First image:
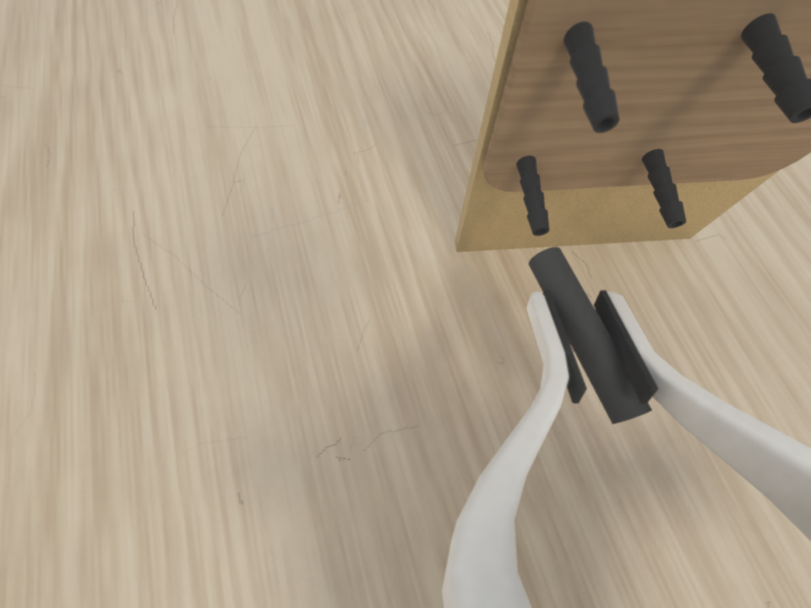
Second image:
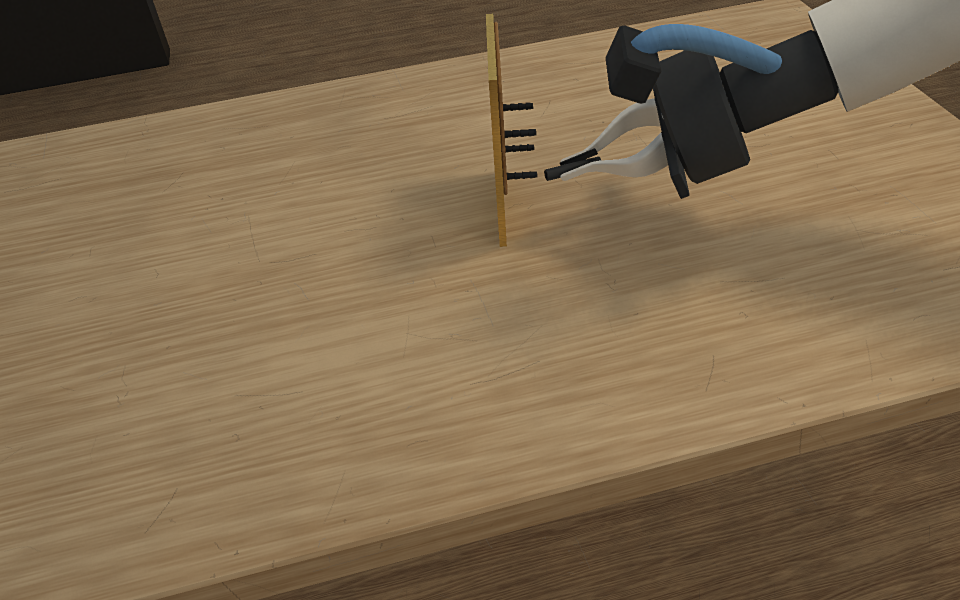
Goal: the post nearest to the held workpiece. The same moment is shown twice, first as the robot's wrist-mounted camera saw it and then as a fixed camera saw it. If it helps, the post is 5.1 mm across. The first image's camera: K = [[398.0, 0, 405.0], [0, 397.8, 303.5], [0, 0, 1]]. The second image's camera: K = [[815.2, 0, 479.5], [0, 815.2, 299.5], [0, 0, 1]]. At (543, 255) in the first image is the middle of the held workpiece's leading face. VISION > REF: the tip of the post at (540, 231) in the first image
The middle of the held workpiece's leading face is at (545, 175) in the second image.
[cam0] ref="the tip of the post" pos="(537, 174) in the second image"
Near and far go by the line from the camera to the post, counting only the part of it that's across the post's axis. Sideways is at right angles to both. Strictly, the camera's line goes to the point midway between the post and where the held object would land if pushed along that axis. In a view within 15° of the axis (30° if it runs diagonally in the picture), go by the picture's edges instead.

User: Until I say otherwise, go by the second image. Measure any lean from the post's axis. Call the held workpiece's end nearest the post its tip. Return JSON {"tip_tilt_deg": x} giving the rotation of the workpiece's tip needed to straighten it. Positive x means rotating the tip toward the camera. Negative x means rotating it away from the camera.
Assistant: {"tip_tilt_deg": -12.5}
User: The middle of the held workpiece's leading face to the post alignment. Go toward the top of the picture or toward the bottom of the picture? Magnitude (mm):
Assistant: Up, 1.0 mm
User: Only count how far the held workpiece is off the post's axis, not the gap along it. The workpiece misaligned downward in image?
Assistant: Yes
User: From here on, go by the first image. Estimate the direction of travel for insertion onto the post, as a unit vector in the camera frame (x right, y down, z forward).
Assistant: [-0.06, -0.93, 0.36]
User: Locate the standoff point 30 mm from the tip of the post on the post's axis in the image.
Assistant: (566, 351)
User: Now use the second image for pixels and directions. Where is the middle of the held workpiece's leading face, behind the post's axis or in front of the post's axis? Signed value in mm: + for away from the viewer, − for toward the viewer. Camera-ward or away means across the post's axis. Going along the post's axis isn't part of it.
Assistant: 0.5
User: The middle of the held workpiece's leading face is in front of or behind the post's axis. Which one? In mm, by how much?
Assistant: Behind, 0.5 mm
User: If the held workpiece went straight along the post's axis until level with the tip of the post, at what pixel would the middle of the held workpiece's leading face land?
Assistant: (537, 175)
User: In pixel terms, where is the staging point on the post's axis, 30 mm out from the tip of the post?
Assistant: (580, 171)
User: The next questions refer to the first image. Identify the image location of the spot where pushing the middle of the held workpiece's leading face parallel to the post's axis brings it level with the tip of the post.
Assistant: (539, 234)
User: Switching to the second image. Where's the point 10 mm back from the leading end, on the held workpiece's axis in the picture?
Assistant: (559, 171)
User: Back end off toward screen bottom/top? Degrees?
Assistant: Toward screen top, 9.8°
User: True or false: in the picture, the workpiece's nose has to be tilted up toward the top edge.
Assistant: True
